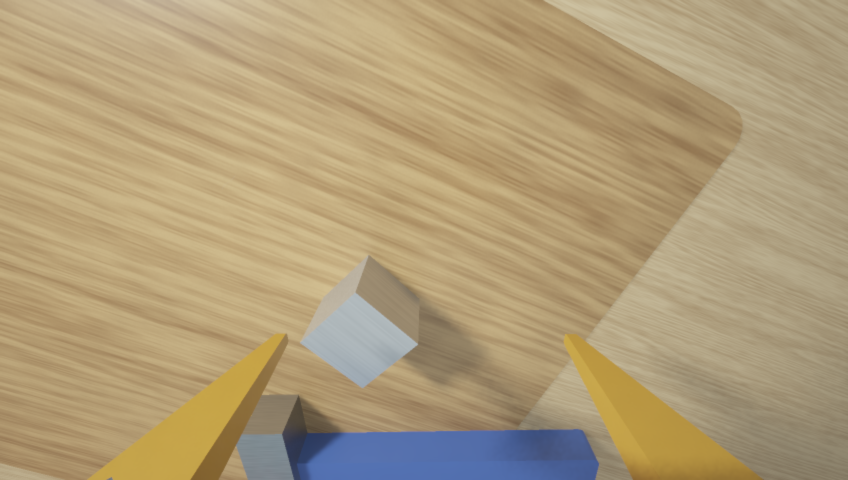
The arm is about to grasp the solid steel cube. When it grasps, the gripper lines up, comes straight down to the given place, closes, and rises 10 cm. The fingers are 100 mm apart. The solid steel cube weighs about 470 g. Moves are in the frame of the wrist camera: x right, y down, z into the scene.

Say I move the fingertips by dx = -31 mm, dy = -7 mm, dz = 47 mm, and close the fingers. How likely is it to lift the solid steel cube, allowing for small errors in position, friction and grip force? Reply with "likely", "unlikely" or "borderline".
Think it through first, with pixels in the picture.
Open fingertips: [263, 296] and [464, 296]
Their height above the table: 22 mm
Way in: clear.
The fingers overlap it by 17 mm from their tips.
They meet a corner or a slope.
That's too steep for friction to hold.
Answer: unlikely

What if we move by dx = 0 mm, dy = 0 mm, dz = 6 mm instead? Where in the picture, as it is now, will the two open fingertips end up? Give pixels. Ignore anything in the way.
[294, 332] and [557, 333]

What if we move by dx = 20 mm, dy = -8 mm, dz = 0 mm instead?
[342, 314] and [619, 315]

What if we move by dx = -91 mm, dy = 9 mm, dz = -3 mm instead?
[26, 364] and [309, 365]

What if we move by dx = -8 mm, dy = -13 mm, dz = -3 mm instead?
[262, 301] and [546, 302]

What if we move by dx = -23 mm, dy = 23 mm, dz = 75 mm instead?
[299, 339] and [472, 339]

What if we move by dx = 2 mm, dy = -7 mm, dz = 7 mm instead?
[300, 314] and [561, 315]

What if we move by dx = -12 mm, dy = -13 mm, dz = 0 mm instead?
[254, 300] and [531, 300]

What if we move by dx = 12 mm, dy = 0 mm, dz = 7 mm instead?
[325, 331] and [586, 332]
